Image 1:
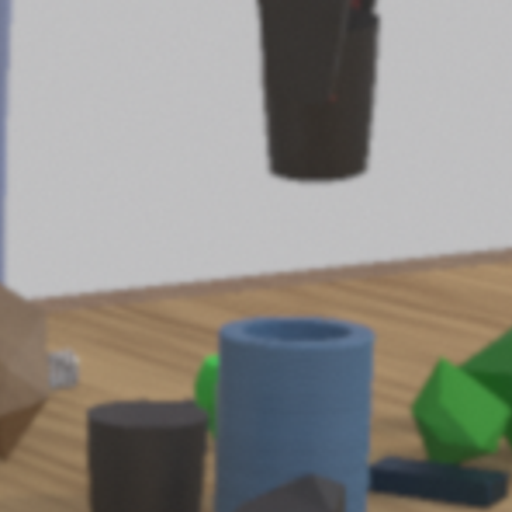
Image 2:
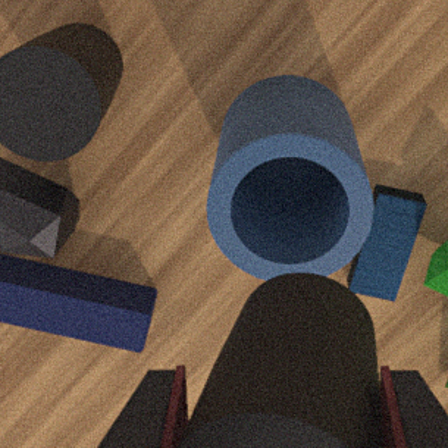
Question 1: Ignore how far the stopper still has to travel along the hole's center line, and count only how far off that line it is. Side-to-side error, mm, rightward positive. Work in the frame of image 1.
3.7 mm
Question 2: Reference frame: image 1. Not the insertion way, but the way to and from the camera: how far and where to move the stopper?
1.7 mm closer to the camera
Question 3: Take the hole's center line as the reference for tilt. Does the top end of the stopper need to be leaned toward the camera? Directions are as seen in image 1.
No
